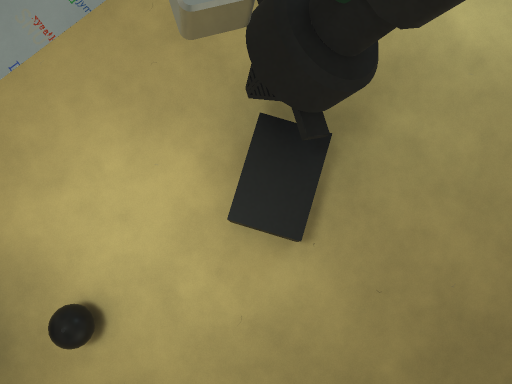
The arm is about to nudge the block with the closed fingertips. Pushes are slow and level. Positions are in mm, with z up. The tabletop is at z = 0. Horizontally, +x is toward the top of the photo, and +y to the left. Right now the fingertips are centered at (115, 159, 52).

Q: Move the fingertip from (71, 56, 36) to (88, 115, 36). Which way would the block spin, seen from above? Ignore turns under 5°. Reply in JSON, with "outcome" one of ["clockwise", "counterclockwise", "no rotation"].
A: {"outcome": "counterclockwise"}
